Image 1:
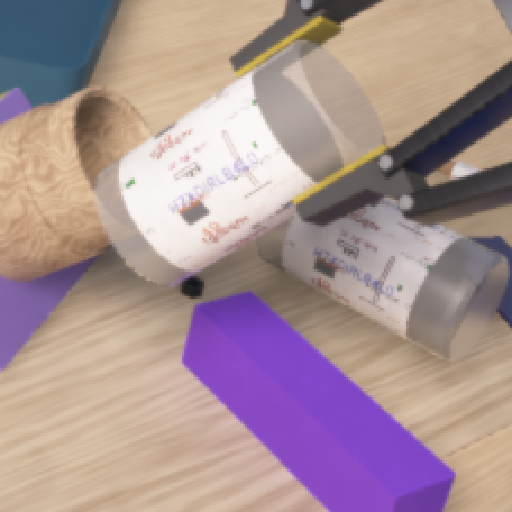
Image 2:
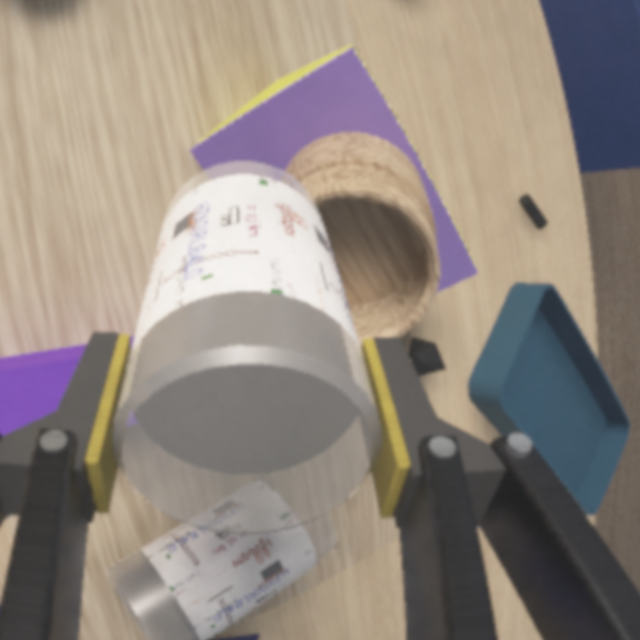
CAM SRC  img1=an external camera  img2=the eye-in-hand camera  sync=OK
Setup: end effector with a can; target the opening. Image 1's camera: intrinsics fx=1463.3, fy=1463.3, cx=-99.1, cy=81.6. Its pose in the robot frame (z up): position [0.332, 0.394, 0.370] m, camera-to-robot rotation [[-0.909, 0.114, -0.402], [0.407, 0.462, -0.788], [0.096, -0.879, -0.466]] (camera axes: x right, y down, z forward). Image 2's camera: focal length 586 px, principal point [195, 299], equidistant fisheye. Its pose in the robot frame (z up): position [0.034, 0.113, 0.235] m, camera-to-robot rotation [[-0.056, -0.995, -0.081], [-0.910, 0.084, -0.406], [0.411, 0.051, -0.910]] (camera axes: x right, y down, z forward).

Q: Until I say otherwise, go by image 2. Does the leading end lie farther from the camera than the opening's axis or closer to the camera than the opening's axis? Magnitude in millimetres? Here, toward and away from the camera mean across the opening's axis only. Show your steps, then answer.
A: Image 2: leading end at [242, 234], opening at [351, 275]
Image 1: leading end at [136, 228], opening at [121, 156]
Let g be the gap along the axis, d the offset away from image 2's camera, and s the offset to the right in image 2
s ≈ -37.2 mm
In image 2 it looks -12.3 mm out along the axis: 0.48 g + 0.86 d + 0.17 s = -12.3
In image 1 it looks -5.9 mm out along the axis: 0.86 g + 0.46 d + 0.24 s = -5.9
Solving: g = 10.3 mm, d = -12.7 mm
Answer: closer, 12.7 mm
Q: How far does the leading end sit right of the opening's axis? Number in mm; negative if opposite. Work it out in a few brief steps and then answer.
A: Leading end at [242, 234], opening at [351, 275]
Gap along the axis ≈ 10.5 mm
Pushed straight in, it lands at [248, 221]
Its miss has a component of 111.6 px left
Scale that way ≈ 3.0 px/mm
Offset = 111.6 / 3.0 = 37.2 mm
Answer: -37.2
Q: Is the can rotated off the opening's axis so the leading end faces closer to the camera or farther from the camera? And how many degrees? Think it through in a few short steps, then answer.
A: Leading end at [242, 234]
50 mm back along its center line: [245, 325]
If it were straight, that would be at [208, 322]
The difference has a component of 2.1 px closer to the camera
At about 3.4 px/mm, that's 2.1 / 3.4 = 0.6 mm
Its rear end leans asin(0.6 / 50) = 1° that way, so its leading end points farther from the camera
Answer: farther, 1 degree
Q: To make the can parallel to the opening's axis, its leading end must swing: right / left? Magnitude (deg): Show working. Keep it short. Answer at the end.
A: Leading end at [242, 234]
50 mm back along its center line: [245, 325]
If it were straight, that would be at [208, 322]
The difference has a component of 36.2 px right
At about 4.12 px/mm, that's 36.2 / 4.12 = 8.8 mm
Its rear end leans asin(8.8 / 50) = 10° that way, so its leading end points left
Answer: right, 10 degrees
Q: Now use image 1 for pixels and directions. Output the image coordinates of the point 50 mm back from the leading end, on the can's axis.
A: [241, 162]
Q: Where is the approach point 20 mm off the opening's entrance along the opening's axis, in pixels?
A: [162, 139]
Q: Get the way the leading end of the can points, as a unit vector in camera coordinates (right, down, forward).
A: [-0.67, 0.53, 0.53]
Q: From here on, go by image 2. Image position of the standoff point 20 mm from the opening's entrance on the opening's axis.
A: [351, 306]
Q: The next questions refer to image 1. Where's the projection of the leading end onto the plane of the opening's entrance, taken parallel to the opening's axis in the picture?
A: [114, 237]
